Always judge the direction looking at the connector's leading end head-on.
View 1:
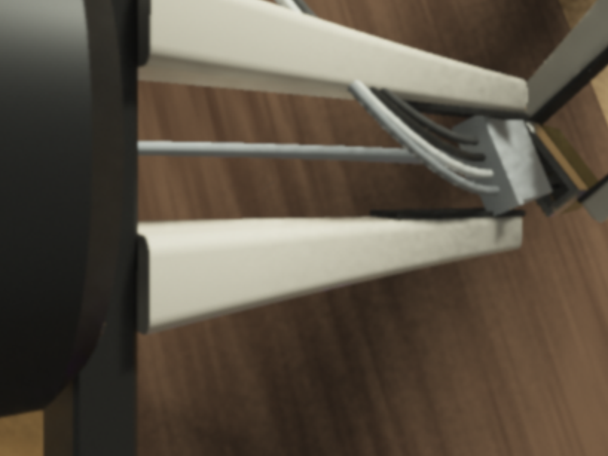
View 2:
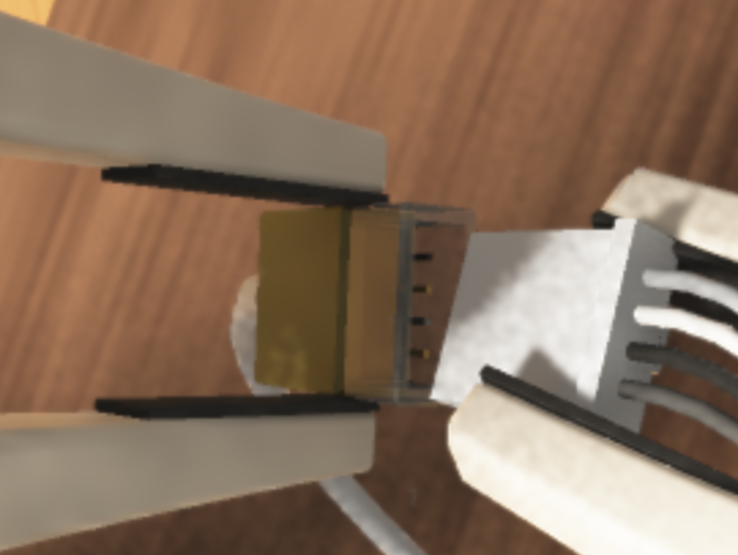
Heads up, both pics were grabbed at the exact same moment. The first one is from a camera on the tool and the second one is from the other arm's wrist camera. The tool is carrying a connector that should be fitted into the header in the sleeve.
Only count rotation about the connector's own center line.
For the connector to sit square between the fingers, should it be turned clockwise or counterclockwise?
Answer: counterclockwise

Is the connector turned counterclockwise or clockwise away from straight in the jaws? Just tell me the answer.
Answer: clockwise
